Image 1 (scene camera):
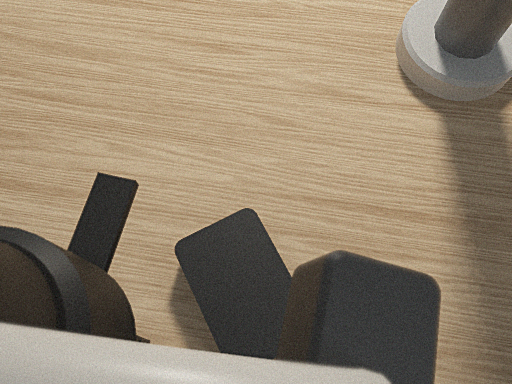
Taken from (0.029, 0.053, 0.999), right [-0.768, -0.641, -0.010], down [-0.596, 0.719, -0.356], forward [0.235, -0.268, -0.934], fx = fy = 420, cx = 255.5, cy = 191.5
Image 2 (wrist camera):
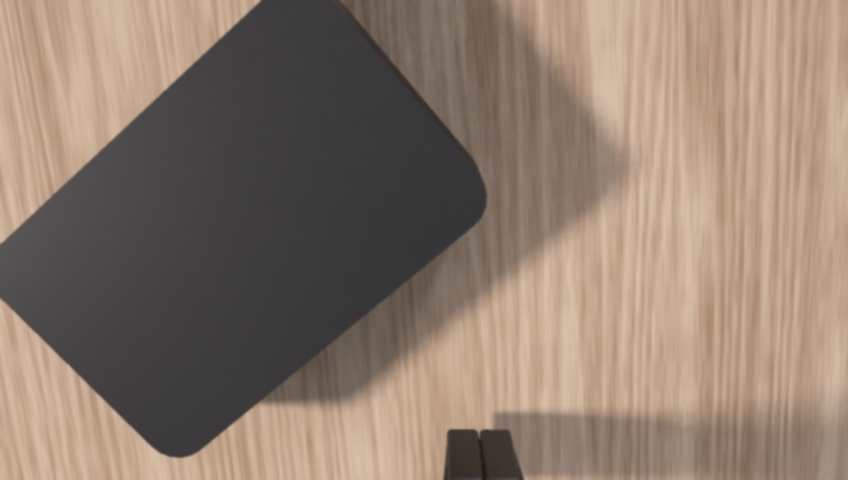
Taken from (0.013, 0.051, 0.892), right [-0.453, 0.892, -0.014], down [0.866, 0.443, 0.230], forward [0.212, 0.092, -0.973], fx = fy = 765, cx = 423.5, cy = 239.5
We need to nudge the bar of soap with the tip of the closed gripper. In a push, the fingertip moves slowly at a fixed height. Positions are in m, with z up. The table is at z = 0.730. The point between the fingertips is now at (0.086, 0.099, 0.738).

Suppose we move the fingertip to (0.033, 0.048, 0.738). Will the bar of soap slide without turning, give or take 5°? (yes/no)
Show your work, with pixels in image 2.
The push goes from (478, 461) to (376, 143).
In image 2, it goes mostly up.
The center of mass is at (249, 223). Projected to the push's height, it's at (253, 219).
The push's line passes right of the center of mass.
Pushing up, right of the center of mass, turns it counterclockwise.
Answer: no

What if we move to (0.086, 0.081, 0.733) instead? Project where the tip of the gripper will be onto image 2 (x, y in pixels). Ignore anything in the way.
(409, 417)

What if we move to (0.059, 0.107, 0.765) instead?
(596, 434)
